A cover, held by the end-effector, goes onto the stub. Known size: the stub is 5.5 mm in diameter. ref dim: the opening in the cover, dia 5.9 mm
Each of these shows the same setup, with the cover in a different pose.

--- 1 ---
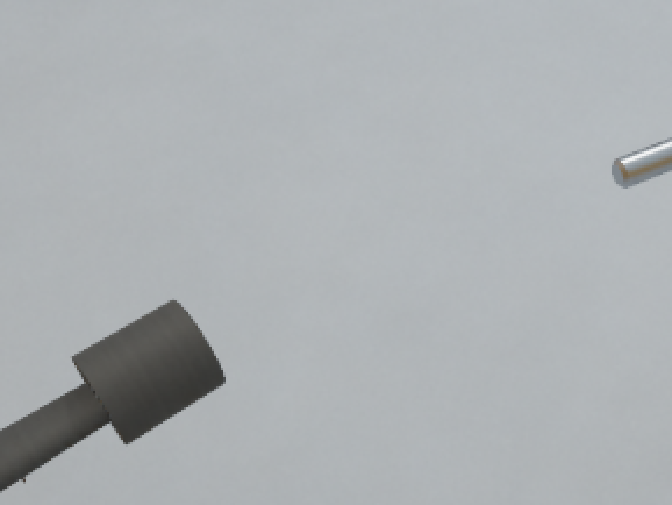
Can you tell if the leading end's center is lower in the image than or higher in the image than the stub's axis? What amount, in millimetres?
Lower, 1 mm

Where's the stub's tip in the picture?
(617, 175)

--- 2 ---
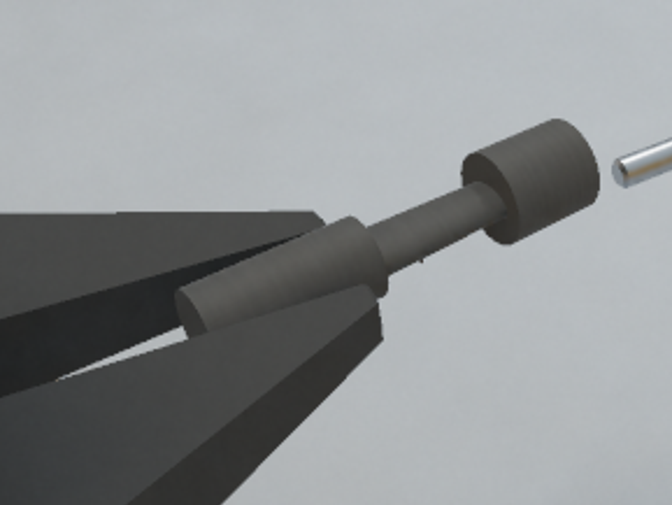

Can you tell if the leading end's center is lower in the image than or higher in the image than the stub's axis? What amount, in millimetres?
Higher, 5 mm

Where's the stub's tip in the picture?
(617, 175)

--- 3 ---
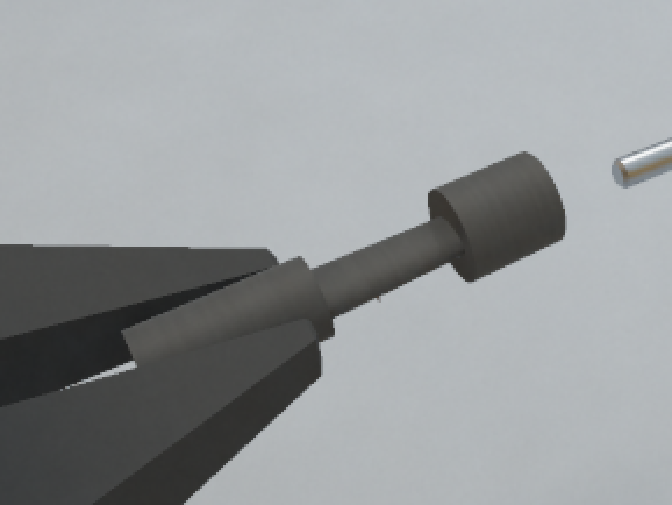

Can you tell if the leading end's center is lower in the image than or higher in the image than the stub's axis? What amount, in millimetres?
Higher, 1 mm

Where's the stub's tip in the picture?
(617, 175)

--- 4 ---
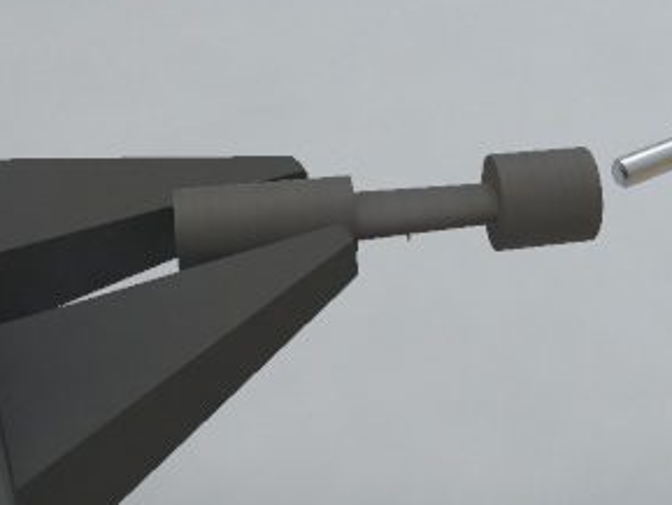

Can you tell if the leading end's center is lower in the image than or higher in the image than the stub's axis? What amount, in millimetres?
Lower, 1 mm

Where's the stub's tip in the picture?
(617, 175)

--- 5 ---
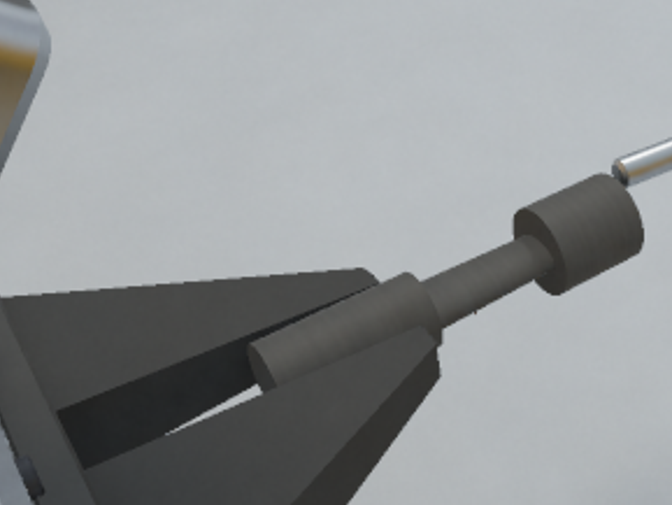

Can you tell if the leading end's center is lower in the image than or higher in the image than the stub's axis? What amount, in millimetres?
Lower, 6 mm

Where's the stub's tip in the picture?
(617, 175)

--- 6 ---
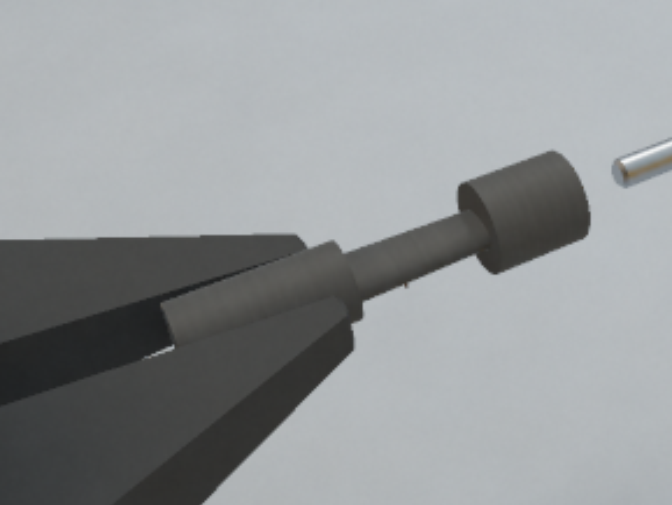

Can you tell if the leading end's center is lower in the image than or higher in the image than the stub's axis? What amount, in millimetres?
0 mm

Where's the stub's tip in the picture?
(617, 175)

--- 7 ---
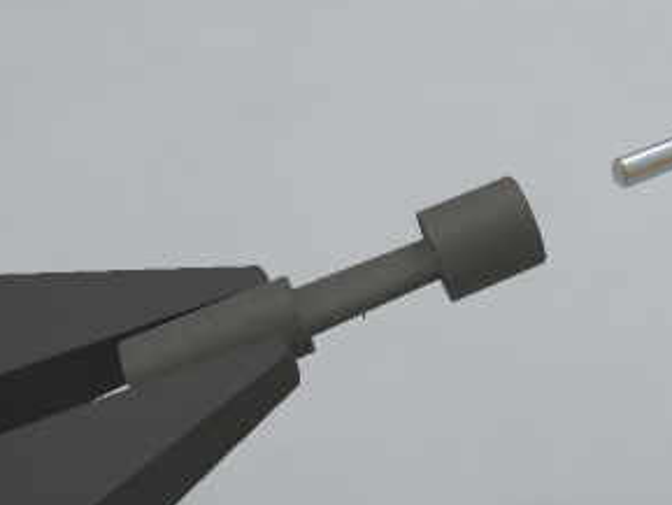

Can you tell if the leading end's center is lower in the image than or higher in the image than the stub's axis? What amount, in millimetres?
Lower, 1 mm

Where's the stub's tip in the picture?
(617, 175)
